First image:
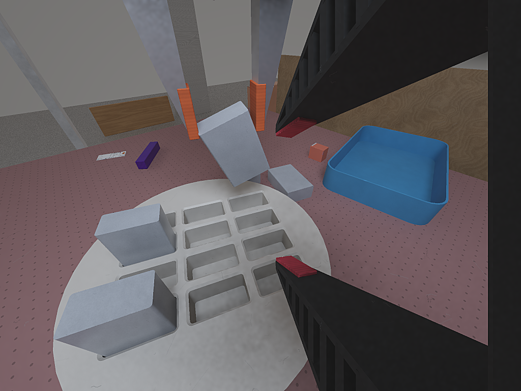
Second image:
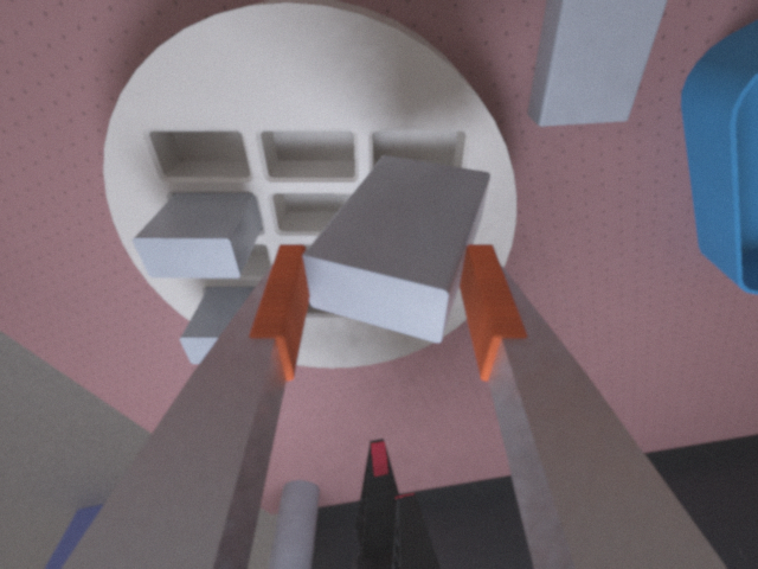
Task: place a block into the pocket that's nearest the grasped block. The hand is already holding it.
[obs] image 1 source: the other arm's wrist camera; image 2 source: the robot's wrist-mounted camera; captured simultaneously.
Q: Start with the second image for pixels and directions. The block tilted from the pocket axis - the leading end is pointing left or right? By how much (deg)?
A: 21° right
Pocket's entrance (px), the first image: [248, 200]
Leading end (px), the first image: [248, 171]
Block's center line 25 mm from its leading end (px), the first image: [240, 155]
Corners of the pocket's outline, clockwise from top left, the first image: [228, 198], [262, 191], [269, 202], [232, 211]
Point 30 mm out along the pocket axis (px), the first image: [247, 181]
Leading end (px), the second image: [431, 188]
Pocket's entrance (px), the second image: [418, 156]
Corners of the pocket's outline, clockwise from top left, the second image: [372, 132], [467, 132], [460, 179], [372, 179]
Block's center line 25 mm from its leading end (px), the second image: [414, 220]
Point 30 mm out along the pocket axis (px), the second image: [423, 181]
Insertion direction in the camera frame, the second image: [0.01, -0.63, 0.77]
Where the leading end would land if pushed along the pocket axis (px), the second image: [423, 152]
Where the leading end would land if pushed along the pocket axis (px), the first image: [250, 199]
